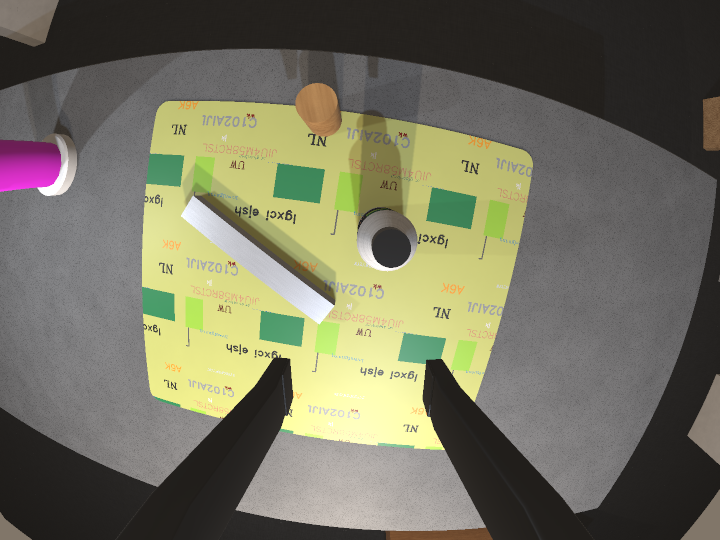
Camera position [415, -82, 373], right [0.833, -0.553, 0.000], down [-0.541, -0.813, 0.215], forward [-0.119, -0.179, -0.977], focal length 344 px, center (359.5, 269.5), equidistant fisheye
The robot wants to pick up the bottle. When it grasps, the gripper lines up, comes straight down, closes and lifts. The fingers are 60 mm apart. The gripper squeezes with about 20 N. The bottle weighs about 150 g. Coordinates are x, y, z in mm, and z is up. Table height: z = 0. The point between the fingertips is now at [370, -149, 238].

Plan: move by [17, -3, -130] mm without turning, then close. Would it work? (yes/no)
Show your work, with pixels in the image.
Open fingertips: [341, 287] and [415, 288]
Their height above the table: 109 mm
Way in: clear.
Between the pads: nothing. They close 10 mm to the side of it.
Answer: no

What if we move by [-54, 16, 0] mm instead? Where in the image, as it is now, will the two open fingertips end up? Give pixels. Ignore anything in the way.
[192, 398] and [307, 408]

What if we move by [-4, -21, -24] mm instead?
[318, 388] and [429, 388]

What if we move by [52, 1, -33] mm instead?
[382, 295] and [493, 295]

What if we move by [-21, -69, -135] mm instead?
[348, 369] and [416, 369]
